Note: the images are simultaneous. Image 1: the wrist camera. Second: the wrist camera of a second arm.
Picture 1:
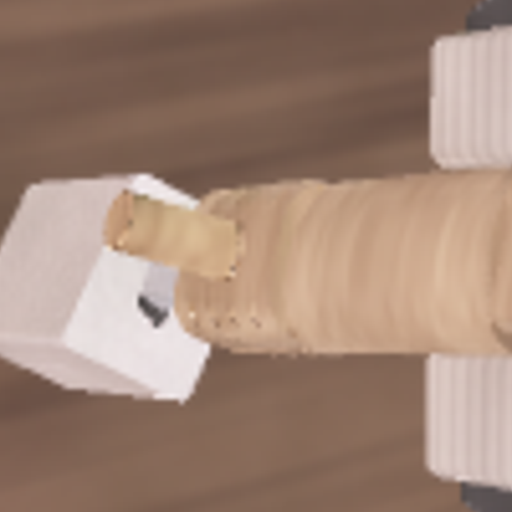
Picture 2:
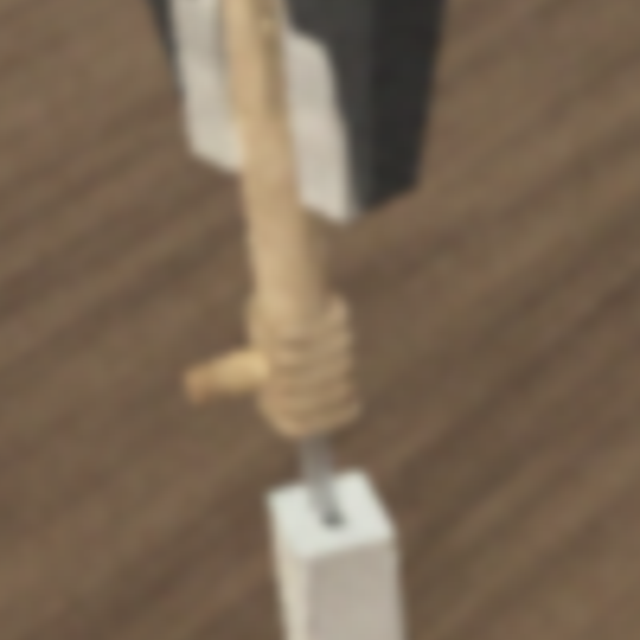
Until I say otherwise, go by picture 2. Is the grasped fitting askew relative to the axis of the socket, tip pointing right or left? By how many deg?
0 deg
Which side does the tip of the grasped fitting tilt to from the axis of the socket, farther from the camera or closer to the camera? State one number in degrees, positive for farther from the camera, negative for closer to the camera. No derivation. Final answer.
-1
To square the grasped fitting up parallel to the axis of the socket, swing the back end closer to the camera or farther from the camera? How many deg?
1 deg closer
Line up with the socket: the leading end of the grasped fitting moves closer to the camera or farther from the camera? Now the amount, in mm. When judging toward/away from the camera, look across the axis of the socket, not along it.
0.4 mm closer
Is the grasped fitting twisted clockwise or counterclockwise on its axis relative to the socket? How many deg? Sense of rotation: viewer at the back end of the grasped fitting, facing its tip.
11 deg counterclockwise
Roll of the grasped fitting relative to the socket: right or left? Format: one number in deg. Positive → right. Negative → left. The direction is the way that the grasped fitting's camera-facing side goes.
11
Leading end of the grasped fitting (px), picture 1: [158, 275]
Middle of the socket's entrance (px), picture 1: [162, 287]
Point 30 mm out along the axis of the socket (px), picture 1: [392, 291]
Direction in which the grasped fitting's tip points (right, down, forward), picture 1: [-0.56, 0.07, 0.82]
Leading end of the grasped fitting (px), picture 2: [321, 511]
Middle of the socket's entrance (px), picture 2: [330, 514]
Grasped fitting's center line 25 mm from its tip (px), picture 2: [292, 288]
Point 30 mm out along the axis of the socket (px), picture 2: [297, 246]
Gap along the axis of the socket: 0.2 mm
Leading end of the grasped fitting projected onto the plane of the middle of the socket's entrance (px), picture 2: [321, 513]
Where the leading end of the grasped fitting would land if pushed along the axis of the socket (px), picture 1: [156, 275]
